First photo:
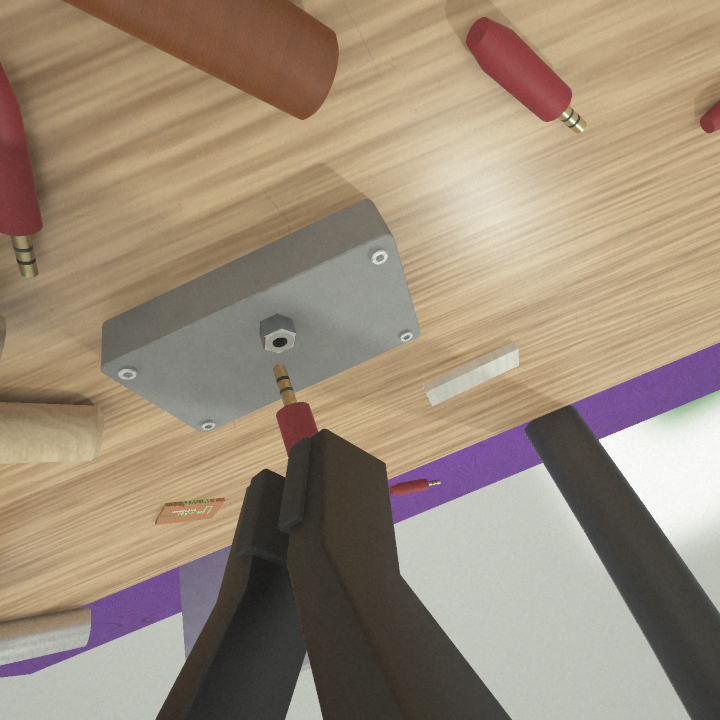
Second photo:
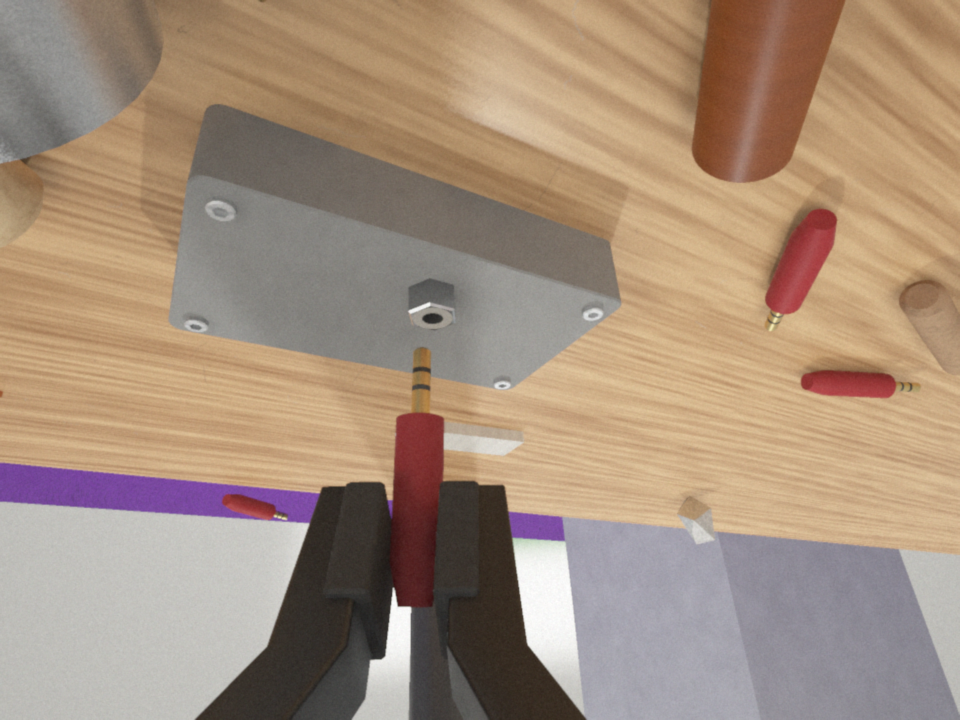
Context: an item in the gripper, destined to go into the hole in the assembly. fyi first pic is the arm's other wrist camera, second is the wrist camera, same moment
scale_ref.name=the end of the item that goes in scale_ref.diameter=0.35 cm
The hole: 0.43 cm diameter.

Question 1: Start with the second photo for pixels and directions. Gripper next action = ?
Tilt the item's back end 5.8° towards the camera, pivoting on its tip. Shift the item 2.0 mm right and 0.9 mm away from the camera. Then push it straight in.
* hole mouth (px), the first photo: (280, 342)
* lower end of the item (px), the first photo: (278, 366)
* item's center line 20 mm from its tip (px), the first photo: (299, 431)
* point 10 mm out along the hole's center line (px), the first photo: (287, 370)
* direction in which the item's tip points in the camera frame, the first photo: [-0.35, -0.81, 0.47]
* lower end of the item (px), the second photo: (422, 349)
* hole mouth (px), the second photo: (432, 318)
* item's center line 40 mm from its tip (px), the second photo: (415, 568)
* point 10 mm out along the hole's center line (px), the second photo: (433, 362)
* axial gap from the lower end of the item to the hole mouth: 7.6 mm
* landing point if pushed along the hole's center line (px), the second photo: (422, 316)
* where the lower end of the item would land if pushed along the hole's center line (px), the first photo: (273, 345)
